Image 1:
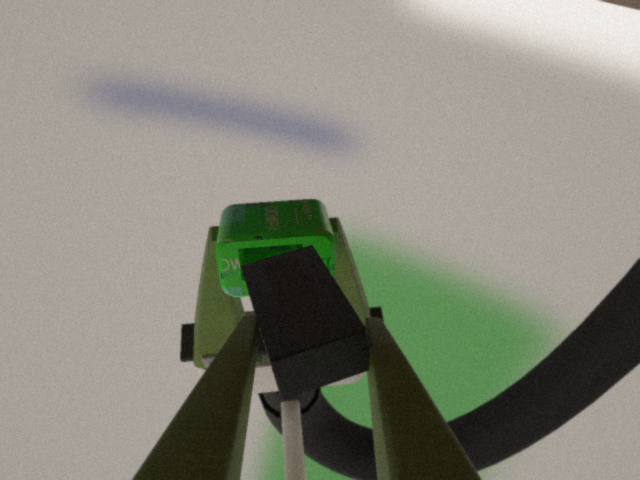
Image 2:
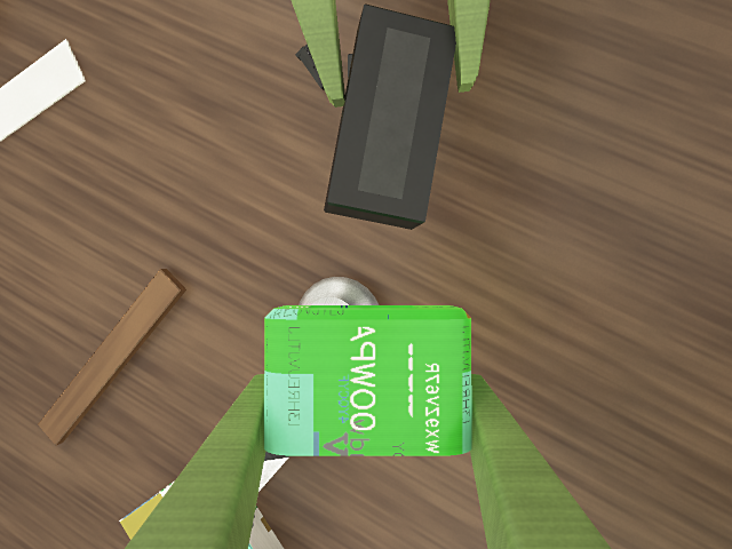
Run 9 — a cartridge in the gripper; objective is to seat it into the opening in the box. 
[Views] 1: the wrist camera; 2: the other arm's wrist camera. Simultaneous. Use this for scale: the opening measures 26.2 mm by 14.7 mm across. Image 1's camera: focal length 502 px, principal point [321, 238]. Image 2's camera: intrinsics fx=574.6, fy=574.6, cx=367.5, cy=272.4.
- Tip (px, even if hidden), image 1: [280, 271]
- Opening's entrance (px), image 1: [273, 262]
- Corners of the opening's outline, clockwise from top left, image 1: [237, 248], [305, 243], [306, 275], [241, 280]
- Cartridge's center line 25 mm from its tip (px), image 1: [298, 309]
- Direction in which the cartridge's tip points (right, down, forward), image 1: [-0.28, -0.40, 0.87]
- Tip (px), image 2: [372, 217]
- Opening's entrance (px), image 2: [361, 306]
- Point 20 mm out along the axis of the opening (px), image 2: [361, 225]
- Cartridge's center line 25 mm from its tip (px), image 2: [388, 126]
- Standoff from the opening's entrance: 23.0 mm
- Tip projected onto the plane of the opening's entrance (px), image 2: [372, 305]
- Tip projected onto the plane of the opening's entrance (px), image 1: [278, 240]
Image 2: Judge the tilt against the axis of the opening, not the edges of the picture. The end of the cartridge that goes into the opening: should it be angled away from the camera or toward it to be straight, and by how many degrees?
Away from the camera, 3°
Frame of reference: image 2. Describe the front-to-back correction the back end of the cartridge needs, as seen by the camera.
Leaning toward the camera
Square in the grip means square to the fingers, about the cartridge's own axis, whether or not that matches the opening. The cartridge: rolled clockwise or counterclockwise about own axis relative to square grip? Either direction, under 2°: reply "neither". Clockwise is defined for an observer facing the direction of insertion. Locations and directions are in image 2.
Counterclockwise
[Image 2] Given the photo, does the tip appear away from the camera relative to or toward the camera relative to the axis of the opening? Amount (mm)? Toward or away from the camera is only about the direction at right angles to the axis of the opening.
9.7 mm away
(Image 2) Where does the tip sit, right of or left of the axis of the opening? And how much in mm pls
2.8 mm right
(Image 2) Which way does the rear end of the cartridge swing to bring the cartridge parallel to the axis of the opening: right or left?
Left
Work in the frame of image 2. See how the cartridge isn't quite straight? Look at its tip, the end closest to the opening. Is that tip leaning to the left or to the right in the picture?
Left
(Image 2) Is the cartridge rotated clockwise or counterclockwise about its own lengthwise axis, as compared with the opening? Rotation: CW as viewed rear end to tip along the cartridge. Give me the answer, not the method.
Counterclockwise
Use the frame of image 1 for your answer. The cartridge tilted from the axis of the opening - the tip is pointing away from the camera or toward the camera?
Away
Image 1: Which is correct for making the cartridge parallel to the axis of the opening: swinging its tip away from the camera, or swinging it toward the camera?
Toward
